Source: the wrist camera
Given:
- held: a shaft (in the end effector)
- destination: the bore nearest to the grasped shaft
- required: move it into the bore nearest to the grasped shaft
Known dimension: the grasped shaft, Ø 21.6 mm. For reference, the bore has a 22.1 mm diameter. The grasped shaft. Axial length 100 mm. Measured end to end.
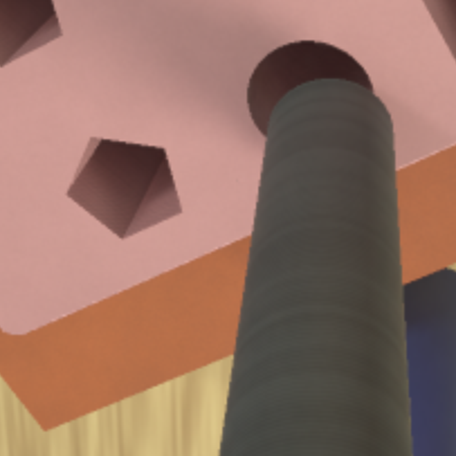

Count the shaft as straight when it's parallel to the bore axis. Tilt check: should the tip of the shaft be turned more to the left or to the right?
right
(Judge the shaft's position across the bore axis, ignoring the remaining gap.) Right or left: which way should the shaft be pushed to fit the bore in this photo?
It should be pushed to the left.
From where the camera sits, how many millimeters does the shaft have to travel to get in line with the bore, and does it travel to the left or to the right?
5 mm, to the left
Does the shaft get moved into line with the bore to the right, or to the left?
left
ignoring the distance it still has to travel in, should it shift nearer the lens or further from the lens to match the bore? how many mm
nearer the lens, 4 mm
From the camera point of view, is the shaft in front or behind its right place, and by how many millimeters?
Behind, 4 mm
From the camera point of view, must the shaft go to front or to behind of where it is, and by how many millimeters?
To front, 4 mm
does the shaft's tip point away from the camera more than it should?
no
